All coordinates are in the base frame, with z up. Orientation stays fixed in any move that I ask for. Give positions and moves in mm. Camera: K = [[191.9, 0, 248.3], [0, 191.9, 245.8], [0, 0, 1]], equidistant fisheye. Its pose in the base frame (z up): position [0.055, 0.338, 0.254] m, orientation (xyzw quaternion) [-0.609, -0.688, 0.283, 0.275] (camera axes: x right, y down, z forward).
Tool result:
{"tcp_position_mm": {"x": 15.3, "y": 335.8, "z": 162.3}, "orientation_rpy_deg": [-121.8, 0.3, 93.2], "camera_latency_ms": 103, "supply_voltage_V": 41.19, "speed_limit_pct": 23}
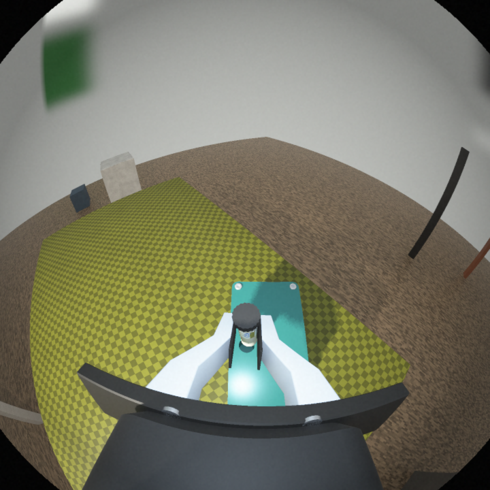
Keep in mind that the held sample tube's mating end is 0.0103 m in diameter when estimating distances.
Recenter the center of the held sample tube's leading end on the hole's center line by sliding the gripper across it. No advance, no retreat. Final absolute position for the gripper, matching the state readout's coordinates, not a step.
{"x": 15.4, "y": 334.6, "z": 162.3}

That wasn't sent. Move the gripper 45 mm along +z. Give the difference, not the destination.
{"x": 0.0, "y": 0.0, "z": 45.0}

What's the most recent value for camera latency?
103 ms
